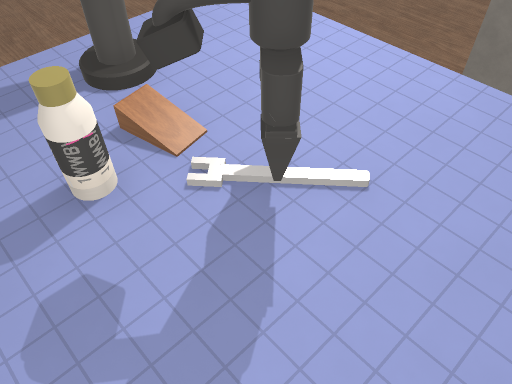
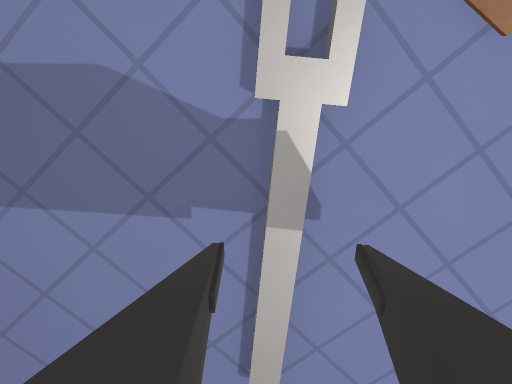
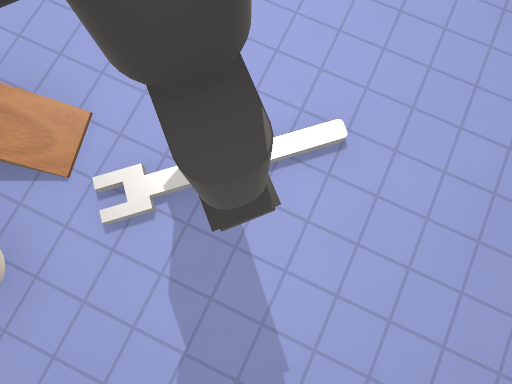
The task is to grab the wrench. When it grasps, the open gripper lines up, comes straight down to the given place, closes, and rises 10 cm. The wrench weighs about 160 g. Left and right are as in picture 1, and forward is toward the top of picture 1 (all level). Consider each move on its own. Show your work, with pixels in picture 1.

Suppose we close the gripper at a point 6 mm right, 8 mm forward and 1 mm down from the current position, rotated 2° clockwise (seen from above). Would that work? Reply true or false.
Open fingertips: (282, 172) and (282, 139)
Their height above the table: 19 mm
Way in: clear.
Between the pads: nothing. They close 11 mm short of it.
Answer: false

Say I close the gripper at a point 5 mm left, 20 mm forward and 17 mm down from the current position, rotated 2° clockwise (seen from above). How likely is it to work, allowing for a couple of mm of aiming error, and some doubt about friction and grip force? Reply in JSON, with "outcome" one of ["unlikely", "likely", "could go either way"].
Open fingertips: (269, 175) and (269, 143)
Their height above the table: 4 mm
Way in: a finger hits the wrench at (272, 172).
Answer: {"outcome": "unlikely"}

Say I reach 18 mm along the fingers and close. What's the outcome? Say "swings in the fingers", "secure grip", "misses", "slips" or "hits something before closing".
Open fingertips: (274, 158) and (276, 192)
Their height above the table: 3 mm
Way in: clear.
The fingers overlap it by 5 mm from their tips.
Width at the pads: 13 mm
Once gripped, the pads press on it head-on.
Weight: about 160 g
Center of mass: (270, 174), 6 mm horizontally from the middle of where it's gripped
The pads can hold that.
Answer: secure grip

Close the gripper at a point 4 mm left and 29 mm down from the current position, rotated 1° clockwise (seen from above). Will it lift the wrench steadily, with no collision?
Open fingertips: (271, 200) and (270, 166)
Their height above the table: -9 mm
Way in: a finger hits the table at (267, 159).
Answer: No
